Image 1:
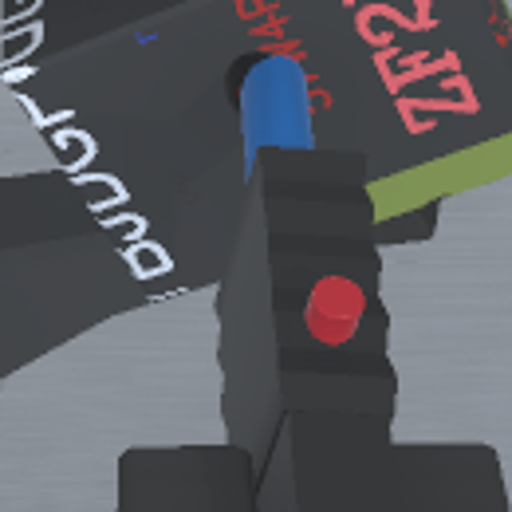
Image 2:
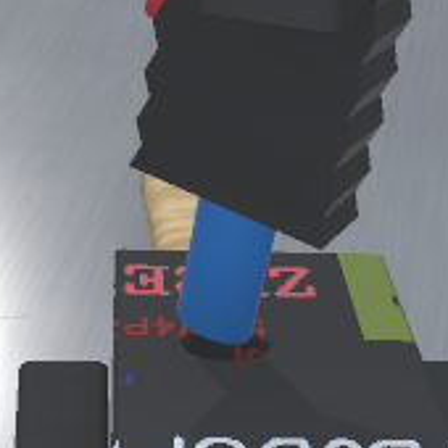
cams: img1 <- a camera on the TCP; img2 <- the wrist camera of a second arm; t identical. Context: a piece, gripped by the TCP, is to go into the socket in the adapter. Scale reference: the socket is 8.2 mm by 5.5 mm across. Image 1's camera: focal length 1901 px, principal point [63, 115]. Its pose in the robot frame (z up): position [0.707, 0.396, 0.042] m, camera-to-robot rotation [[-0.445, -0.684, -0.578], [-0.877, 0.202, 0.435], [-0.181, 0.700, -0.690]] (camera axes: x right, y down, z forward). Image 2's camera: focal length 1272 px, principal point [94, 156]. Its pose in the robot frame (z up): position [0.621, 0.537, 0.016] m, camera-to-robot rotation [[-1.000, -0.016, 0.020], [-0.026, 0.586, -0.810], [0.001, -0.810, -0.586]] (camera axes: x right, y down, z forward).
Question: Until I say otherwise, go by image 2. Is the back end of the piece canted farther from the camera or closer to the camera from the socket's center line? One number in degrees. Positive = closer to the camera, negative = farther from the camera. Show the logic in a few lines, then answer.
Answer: If it were straight, the piece would be seen about 59° from end-on
It's seen about 56° from end-on
Its back end leans 59 - 56 = 3° closer to the camera, so its tip points farther from the camera
Answer: 3
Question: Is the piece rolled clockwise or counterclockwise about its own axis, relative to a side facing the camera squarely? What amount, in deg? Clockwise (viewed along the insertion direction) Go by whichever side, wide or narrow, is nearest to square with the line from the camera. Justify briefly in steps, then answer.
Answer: Across its tip, its midline runs from [178, 307] to [248, 341]
Square to the camera, that would run from [173, 315] to [253, 333]
So it's rolled about 22° clockwise
Answer: clockwise, 22 degrees
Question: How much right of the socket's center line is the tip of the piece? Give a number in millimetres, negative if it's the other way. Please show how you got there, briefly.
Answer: Tip at [213, 324], socket at [226, 343]
Gap along the axis ≈ 1.4 mm
Pushed straight in, it lands at [212, 337]
Its miss has a component of 14.0 px left
Scale that way ≈ 10.51 px/mm
Offset = 14.0 / 10.51 = 1.3 mm
Answer: -1.3
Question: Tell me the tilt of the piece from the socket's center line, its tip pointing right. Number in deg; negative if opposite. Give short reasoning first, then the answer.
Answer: Tip at [213, 324]
20 mm back along its center line: [253, 140]
If it were straight, that would be at [223, 131]
The difference has a component of 30.2 px right
At about 11.33 px/mm, that's 30.2 / 11.33 = 2.7 mm
Its back end leans asin(2.7 / 20) = 8° that way, so its tip points left
Answer: -8
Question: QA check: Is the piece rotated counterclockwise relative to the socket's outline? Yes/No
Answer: No
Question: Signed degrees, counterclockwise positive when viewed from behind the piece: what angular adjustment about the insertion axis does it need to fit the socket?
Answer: +33
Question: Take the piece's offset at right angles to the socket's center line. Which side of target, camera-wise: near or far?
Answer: Far.
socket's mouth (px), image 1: [264, 91]
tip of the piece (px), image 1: [273, 87]
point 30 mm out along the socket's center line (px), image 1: [301, 365]
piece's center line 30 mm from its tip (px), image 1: [303, 404]
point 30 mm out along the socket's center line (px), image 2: [243, 44]
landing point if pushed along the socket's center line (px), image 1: [271, 76]
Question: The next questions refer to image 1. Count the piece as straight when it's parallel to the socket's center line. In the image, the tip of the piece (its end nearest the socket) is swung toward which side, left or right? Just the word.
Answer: right
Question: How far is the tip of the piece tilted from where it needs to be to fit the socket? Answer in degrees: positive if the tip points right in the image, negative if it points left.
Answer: +2°
